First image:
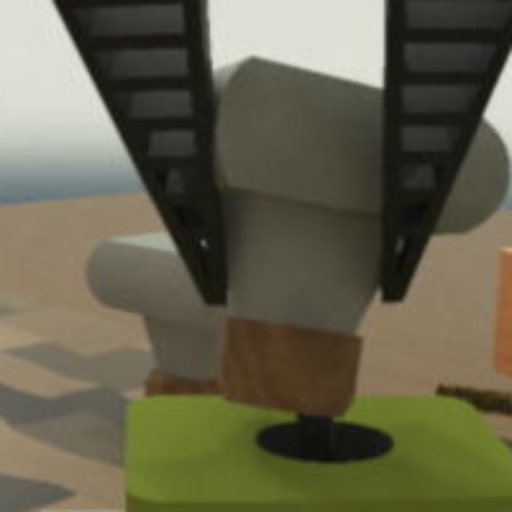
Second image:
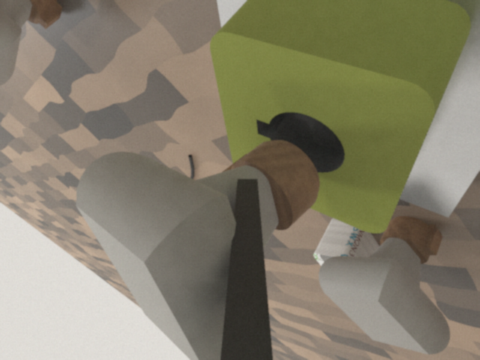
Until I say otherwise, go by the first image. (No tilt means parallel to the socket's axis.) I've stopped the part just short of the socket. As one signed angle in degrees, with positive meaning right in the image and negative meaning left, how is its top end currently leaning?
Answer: 6°
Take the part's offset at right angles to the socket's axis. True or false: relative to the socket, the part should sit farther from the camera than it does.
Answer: False
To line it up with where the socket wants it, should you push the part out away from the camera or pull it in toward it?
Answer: Pull in
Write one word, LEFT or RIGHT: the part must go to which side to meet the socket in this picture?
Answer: RIGHT
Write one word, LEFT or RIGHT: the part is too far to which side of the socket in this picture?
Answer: LEFT
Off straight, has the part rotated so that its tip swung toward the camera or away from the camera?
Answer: Toward the camera
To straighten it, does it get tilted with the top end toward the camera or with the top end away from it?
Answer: Top toward
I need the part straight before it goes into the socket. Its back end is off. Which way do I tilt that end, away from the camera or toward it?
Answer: Toward the camera.
